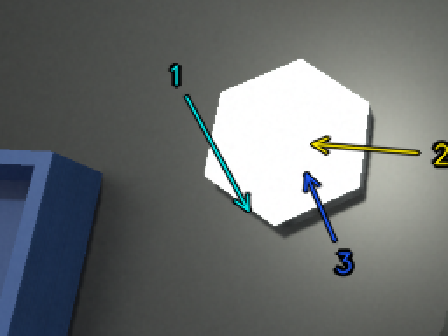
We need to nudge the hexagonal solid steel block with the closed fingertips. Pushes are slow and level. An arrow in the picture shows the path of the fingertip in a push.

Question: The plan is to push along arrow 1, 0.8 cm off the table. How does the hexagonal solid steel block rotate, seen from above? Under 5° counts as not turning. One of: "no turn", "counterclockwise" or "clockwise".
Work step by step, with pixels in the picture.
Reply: The push goes from (186, 96) to (248, 210).
In the picture, it goes mostly down.
The center of mass is at (291, 143).
The push's line passes left of the center of mass.
Pushing down, left of the center of mass, turns it counterclockwise.
Answer: counterclockwise
